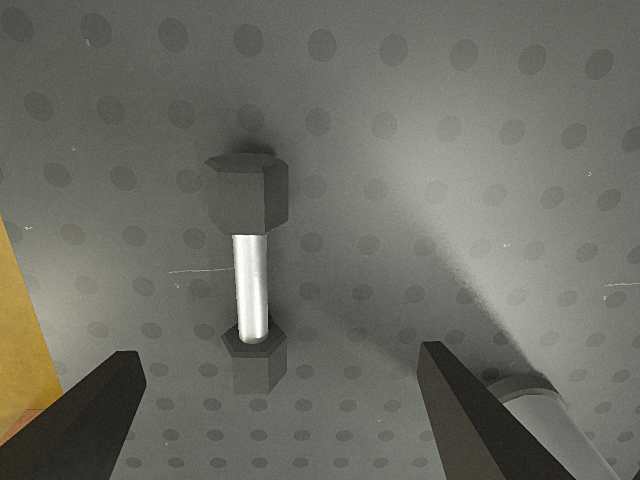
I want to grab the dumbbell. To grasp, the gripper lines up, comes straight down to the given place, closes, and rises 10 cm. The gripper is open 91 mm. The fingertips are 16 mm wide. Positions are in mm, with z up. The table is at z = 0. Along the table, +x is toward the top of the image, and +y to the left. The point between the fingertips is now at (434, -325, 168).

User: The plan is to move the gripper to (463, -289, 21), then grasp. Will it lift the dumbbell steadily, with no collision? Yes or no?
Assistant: No

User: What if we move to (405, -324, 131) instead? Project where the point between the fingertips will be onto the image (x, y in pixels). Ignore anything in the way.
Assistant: (288, 350)

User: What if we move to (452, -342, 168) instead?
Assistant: (334, 315)

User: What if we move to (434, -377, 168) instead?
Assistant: (436, 358)

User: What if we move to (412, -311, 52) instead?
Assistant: (273, 258)

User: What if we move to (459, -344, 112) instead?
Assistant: (330, 227)

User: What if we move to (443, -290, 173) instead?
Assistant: (163, 354)

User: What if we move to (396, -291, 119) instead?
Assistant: (223, 347)

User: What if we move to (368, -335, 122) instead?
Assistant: (311, 391)
